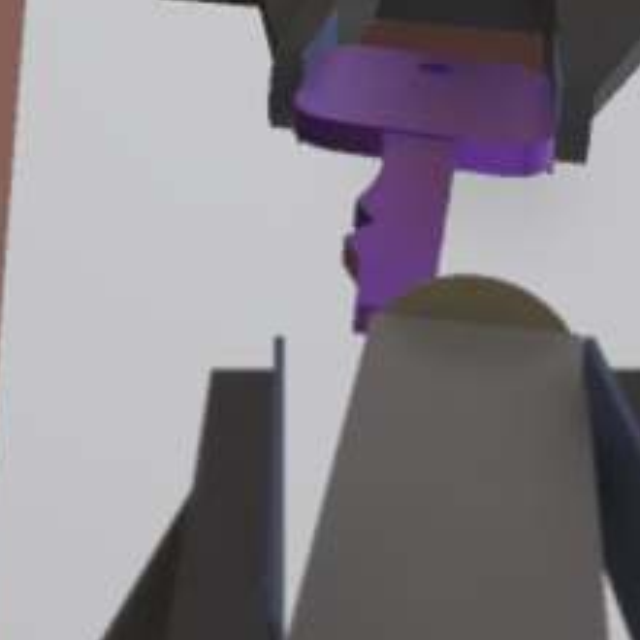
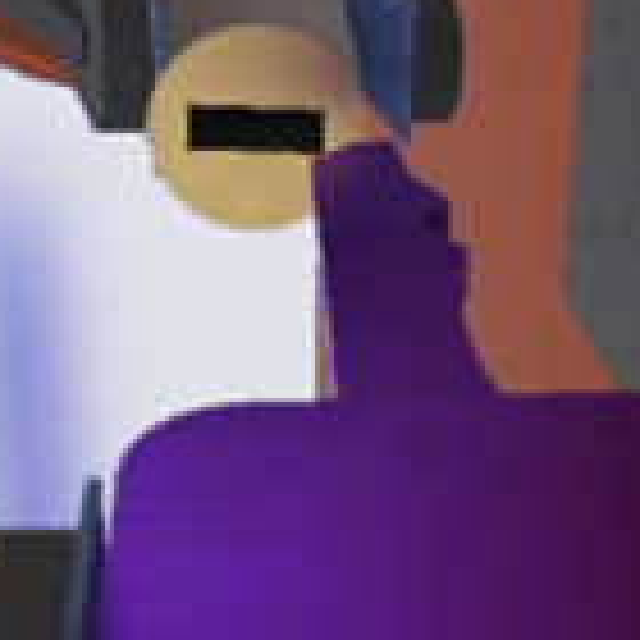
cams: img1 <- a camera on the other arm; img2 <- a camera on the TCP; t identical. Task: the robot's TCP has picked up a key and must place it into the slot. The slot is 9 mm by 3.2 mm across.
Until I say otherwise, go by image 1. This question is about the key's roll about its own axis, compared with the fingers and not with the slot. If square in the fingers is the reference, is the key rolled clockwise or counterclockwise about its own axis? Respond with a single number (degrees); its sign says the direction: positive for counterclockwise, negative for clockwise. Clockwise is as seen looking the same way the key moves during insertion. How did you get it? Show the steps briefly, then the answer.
Across its tip, its midline runs from (352, 317) to (387, 324)
Square in the fingers, that would run from (352, 318) to (387, 323)
So it's rolled about 2° counterclockwise
=> 2

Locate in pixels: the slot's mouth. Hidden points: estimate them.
(472, 375)

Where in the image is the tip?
(370, 320)

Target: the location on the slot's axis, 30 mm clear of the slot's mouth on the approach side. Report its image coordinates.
(488, 190)

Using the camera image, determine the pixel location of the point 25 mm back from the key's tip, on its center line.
(406, 181)

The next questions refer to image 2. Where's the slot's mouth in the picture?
(255, 129)

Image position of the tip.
(374, 158)

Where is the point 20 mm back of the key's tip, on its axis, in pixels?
(404, 297)

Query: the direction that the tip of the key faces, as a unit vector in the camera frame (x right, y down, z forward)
[0.01, -0.22, 0.98]

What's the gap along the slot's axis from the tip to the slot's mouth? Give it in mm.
5.0 mm

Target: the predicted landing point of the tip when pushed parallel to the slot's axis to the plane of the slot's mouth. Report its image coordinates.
(368, 131)

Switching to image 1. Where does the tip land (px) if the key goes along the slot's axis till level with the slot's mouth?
(360, 359)
